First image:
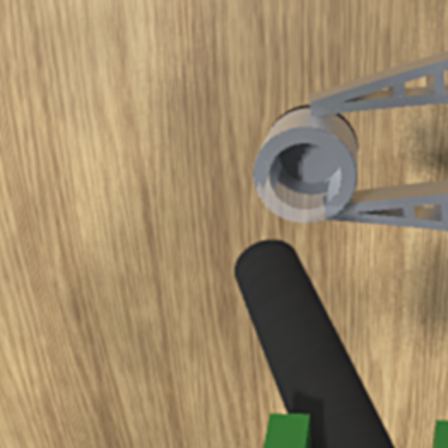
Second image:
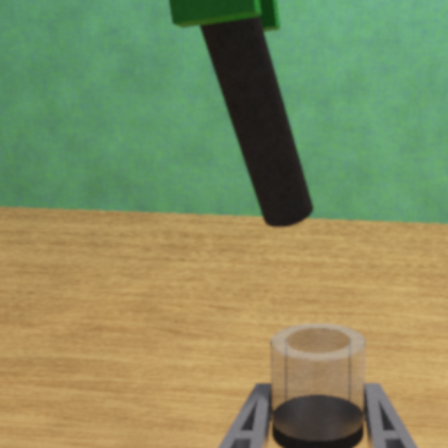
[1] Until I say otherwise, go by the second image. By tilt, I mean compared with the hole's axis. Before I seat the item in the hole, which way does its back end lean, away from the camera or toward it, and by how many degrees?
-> Toward the camera, by 20 degrees.
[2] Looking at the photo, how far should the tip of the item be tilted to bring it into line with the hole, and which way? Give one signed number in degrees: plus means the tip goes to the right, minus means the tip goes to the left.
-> -14°
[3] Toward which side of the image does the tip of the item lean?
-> Right
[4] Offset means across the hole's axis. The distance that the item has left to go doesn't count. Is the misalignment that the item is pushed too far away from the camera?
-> Yes
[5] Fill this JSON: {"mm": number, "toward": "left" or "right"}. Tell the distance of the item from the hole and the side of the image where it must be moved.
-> {"mm": 7.6, "toward": "right"}
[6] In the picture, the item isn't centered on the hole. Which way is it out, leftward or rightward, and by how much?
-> Leftward, 7.6 mm
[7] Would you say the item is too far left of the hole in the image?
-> Yes
